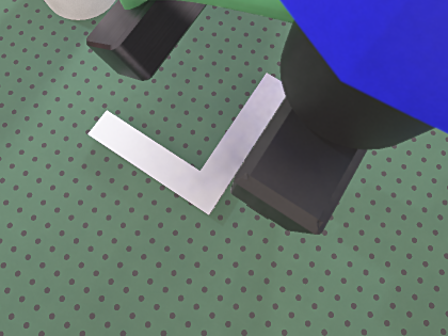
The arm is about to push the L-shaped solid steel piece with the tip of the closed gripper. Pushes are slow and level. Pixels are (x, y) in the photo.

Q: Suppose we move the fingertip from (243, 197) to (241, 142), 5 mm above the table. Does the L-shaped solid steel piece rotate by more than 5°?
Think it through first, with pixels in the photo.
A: In the photo, it goes mostly up.
The center of mass is at (199, 147).
The push's line passes right of the center of mass.
Pushing up, right of the center of mass, turns it counterclockwise.
Answer: Yes.
